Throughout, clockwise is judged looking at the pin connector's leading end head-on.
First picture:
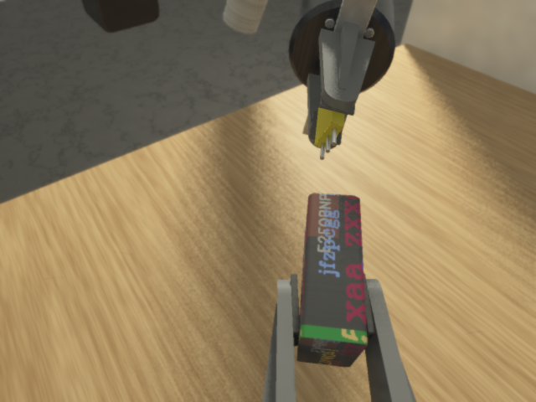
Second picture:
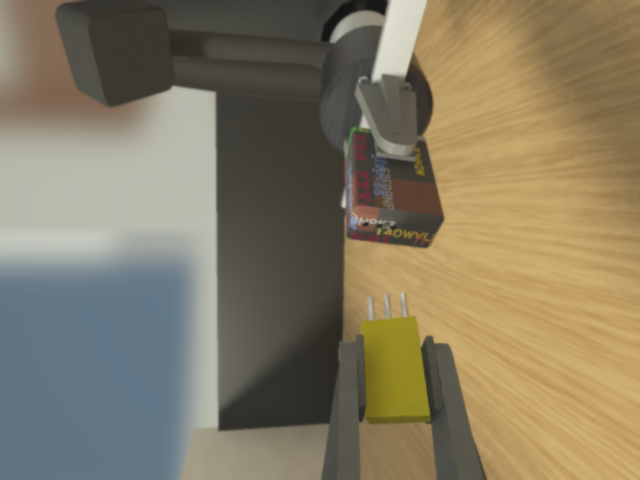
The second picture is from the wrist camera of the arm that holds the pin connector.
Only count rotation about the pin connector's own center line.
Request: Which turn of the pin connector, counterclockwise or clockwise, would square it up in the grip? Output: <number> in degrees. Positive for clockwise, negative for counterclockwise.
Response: -13
